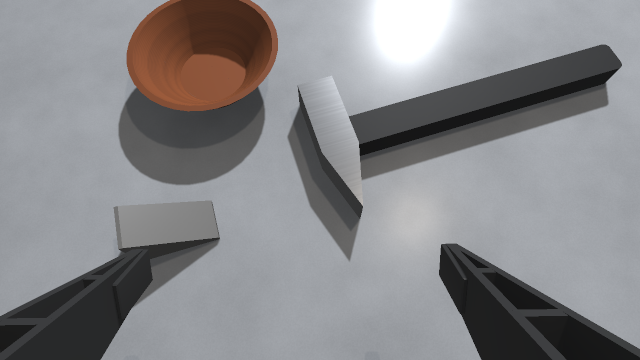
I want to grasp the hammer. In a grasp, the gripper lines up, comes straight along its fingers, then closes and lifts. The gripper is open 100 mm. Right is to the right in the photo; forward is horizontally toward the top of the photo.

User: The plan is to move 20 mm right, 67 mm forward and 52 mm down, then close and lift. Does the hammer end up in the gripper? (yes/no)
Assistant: no

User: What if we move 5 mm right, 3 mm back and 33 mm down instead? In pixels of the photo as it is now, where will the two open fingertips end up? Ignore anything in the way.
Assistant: (193, 288) and (434, 284)
